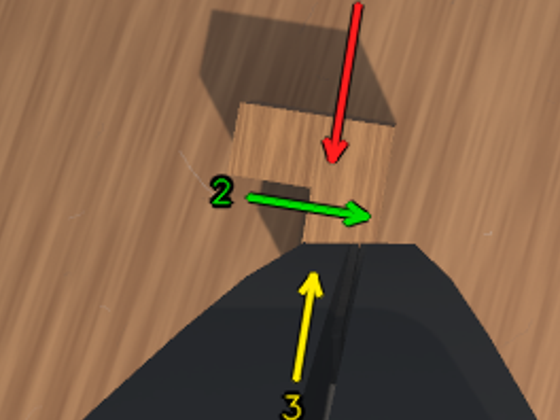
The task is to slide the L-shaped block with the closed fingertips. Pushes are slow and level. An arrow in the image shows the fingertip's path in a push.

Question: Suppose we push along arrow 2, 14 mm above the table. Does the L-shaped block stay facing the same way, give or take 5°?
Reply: No.
